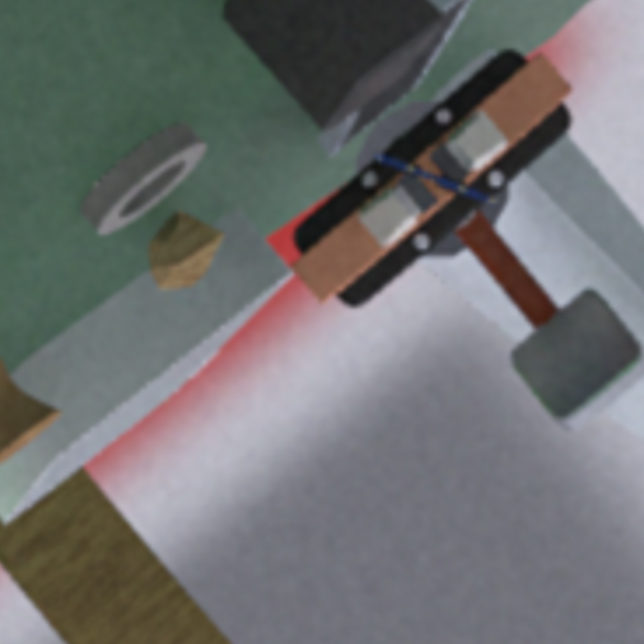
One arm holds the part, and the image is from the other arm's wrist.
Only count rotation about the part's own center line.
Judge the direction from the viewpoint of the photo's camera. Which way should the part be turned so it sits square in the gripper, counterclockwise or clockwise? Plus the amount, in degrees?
clockwise, 28.5°
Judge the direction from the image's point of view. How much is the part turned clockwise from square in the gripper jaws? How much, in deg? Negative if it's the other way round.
-28.5
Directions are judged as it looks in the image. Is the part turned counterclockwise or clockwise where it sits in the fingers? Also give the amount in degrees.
counterclockwise, 28.5°
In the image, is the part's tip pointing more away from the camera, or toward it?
toward
